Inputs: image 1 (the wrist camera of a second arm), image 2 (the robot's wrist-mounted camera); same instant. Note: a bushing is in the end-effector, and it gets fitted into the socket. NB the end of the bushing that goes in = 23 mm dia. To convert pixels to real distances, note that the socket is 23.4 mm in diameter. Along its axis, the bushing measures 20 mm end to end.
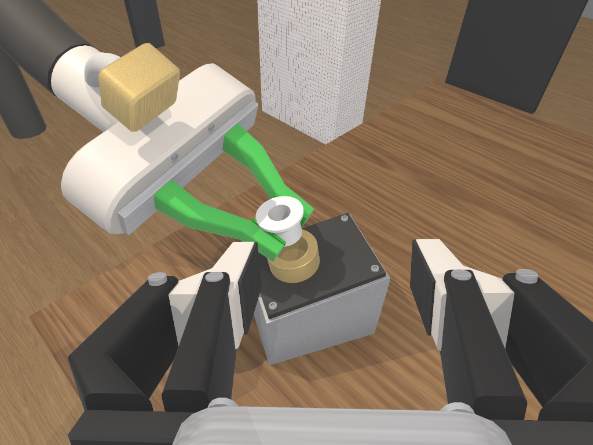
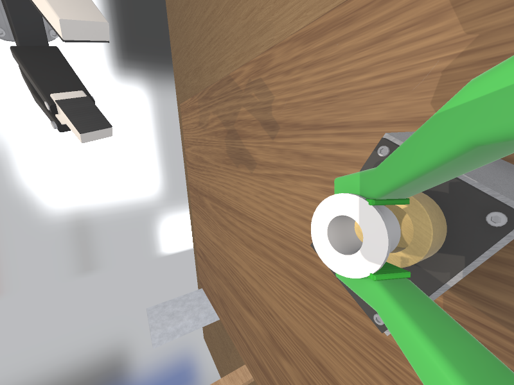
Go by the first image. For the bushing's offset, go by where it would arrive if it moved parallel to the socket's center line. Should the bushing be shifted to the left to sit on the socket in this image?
No
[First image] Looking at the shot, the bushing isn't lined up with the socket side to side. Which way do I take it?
Right
